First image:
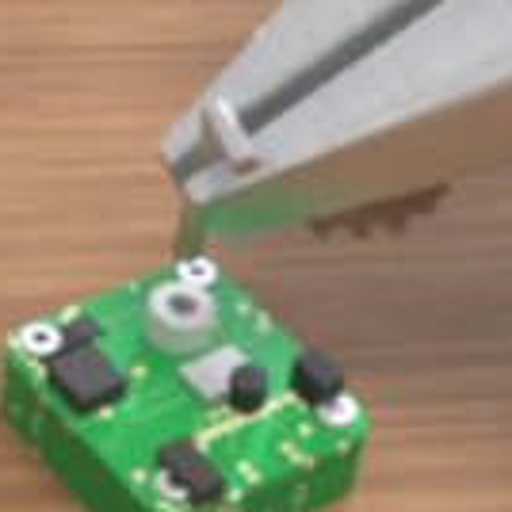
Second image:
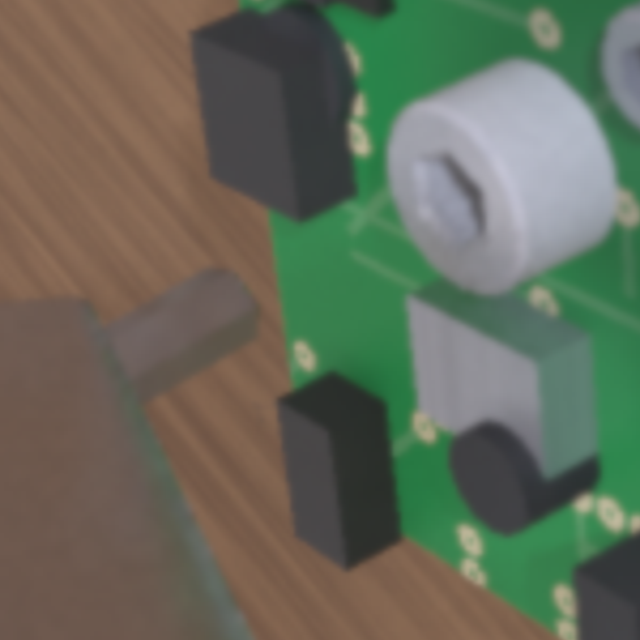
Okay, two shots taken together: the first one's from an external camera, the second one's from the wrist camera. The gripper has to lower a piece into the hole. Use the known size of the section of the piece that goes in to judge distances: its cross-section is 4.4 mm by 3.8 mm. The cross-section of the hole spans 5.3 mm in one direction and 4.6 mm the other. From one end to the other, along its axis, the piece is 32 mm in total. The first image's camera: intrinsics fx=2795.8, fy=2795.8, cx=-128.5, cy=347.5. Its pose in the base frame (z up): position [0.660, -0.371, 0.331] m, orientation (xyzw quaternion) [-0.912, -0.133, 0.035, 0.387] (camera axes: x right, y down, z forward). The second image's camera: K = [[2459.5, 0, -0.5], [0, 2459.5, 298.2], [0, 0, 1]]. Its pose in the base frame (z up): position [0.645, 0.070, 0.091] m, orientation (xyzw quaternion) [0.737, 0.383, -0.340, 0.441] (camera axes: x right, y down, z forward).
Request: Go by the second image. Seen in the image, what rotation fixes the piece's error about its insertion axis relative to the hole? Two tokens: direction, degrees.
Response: anticlockwise 13.1

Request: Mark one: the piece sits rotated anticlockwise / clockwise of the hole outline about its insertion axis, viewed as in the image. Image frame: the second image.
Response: clockwise

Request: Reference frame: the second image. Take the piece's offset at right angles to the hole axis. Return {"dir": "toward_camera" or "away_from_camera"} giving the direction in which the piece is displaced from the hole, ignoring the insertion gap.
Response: {"dir": "away_from_camera"}
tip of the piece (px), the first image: (185, 256)
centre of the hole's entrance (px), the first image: (182, 303)
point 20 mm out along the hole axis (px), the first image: (197, 210)
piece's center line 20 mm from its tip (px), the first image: (206, 166)
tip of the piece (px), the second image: (237, 299)
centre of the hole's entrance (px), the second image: (450, 201)
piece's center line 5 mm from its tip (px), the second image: (158, 345)
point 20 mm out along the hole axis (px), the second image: (131, 357)
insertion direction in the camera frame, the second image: [0.84, -0.39, 0.38]
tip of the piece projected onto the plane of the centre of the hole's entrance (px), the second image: (424, 208)
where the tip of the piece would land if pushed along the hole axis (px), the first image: (176, 312)
